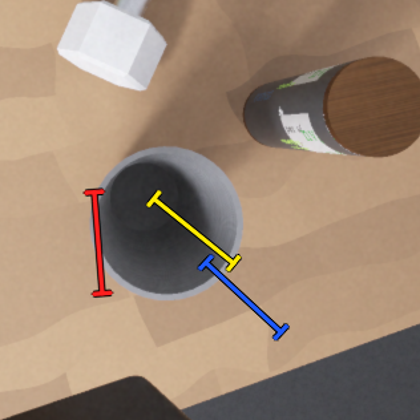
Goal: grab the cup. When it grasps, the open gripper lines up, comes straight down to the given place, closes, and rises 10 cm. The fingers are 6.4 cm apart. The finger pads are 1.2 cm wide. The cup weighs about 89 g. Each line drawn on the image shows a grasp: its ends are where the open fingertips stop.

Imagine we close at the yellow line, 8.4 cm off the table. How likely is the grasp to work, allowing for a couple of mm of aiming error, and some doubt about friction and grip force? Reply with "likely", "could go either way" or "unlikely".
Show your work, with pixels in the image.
Open fingertips: (153, 198) and (233, 263)
Way in: clear.
The fingers overlap it by 2.6 cm from their tips.
Width at the pads: 0.5 cm
Once gripped, the pads press on it head-on.
Weight: about 89 g
Center of mass: (152, 206), 4.0 cm horizontally from the middle of where it's gripped
The pads can hold that.
Answer: likely
